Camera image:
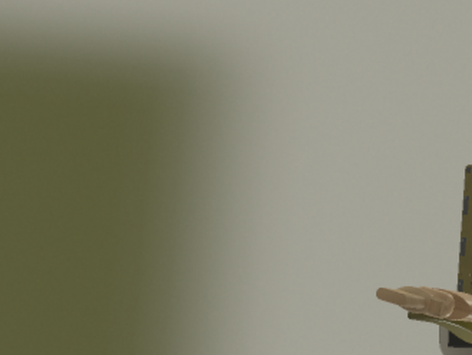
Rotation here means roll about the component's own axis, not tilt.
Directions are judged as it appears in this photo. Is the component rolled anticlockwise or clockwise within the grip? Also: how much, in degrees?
clockwise, 16 degrees
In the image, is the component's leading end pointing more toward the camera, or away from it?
toward
